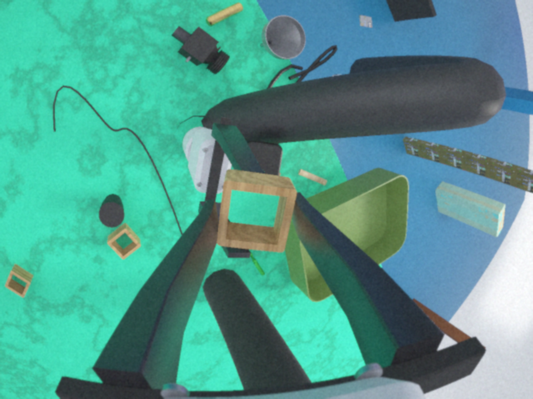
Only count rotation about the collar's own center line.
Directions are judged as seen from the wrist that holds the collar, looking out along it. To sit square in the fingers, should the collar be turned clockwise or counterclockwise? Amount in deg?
13° counterclockwise
